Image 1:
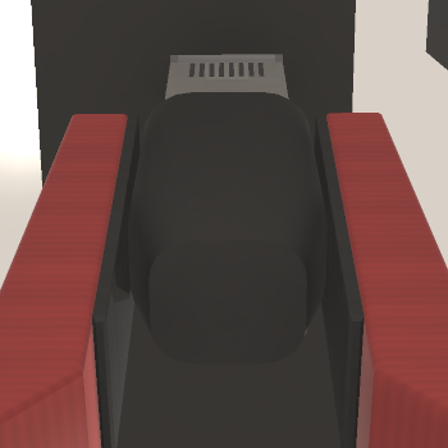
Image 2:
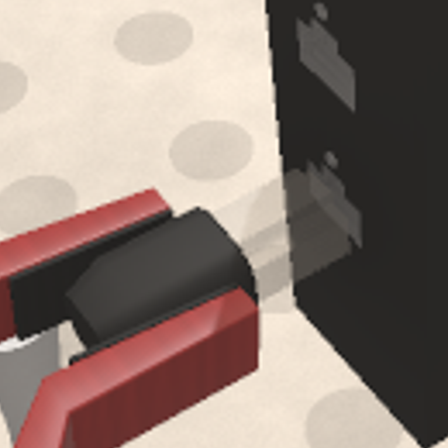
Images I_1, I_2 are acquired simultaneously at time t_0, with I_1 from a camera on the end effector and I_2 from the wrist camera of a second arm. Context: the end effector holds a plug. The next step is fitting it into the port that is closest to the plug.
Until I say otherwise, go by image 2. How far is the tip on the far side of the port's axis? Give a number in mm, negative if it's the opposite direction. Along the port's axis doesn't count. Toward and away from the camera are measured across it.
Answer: 0

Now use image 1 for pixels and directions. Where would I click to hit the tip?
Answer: (226, 91)

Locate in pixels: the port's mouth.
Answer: (226, 85)

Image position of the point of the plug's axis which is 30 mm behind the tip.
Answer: (227, 253)

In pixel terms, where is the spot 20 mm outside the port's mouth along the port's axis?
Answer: (227, 176)

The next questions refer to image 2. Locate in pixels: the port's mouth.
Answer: (334, 203)

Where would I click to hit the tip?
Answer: (324, 209)

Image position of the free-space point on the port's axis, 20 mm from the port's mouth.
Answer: (207, 272)

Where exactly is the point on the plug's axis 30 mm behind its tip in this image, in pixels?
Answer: (129, 314)

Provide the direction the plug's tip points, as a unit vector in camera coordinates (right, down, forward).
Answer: [0.83, -0.47, 0.31]

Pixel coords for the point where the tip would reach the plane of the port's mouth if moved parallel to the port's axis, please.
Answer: (334, 203)

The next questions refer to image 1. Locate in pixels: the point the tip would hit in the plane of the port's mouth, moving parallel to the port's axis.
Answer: (226, 85)
